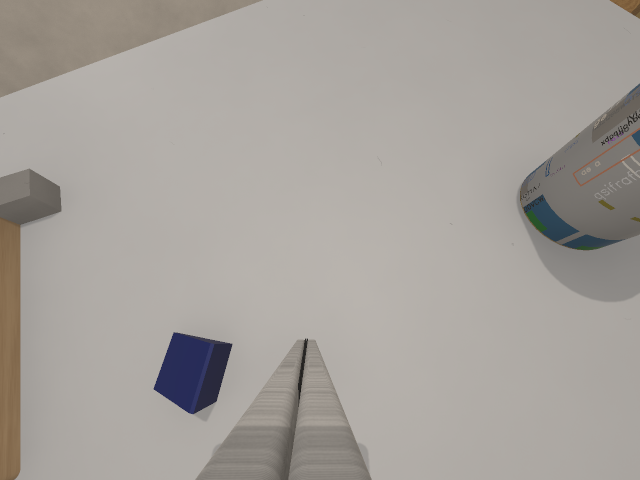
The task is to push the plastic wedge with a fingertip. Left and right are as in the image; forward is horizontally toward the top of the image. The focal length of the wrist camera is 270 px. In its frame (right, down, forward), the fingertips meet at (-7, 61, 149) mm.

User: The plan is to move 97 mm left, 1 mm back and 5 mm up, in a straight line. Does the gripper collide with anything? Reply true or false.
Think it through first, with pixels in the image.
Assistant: Path of the gripper's tip: (306, 350) to (125, 351)
Height above the table: 13 mm to 18 mm
After 39 mm, a finger hits the plastic wedge at (212, 351).
Answer: true
